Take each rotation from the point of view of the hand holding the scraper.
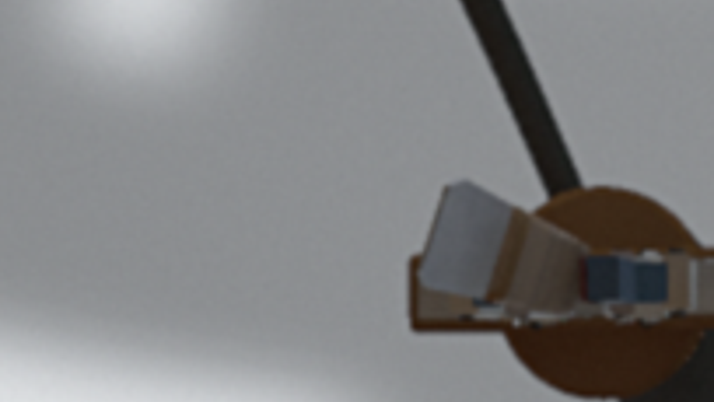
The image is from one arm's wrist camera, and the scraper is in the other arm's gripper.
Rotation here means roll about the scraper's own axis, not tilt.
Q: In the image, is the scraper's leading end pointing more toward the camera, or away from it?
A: toward

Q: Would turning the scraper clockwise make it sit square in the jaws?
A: yes

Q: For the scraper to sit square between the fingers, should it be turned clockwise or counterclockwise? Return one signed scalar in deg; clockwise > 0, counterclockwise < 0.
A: 18.9
